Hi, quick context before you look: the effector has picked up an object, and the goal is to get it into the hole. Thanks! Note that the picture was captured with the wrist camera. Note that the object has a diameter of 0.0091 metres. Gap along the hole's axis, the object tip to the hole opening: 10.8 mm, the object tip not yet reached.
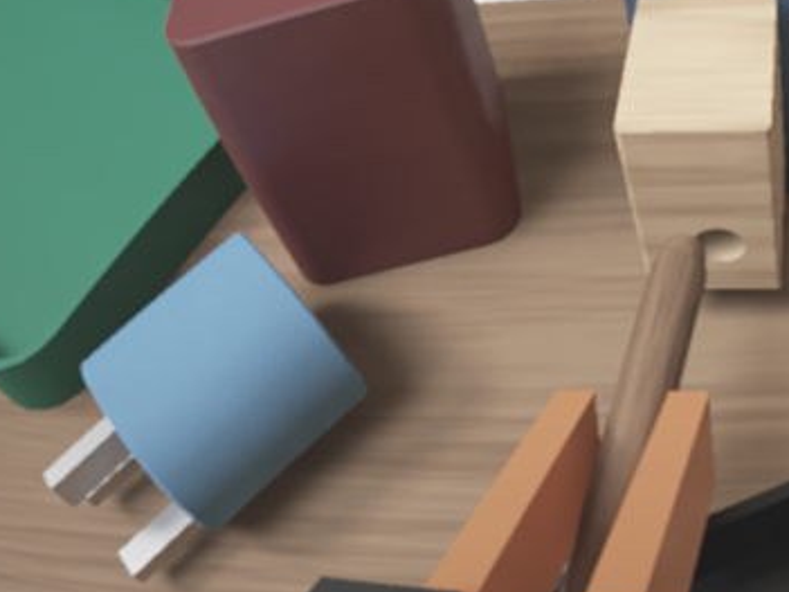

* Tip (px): [686, 246]
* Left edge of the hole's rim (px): [691, 243]
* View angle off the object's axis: 55°
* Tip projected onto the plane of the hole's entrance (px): [691, 194]
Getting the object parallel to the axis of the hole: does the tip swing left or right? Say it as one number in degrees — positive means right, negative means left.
-8
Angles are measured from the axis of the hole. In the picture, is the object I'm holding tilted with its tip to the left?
No
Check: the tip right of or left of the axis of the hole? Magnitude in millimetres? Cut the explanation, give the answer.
5.4 mm left
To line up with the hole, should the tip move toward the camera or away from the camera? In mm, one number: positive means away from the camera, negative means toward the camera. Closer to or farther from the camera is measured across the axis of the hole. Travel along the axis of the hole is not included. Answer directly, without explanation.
13.5
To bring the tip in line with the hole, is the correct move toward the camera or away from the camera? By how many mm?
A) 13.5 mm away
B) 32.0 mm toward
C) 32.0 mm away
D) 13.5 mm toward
A
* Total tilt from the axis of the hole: 8°
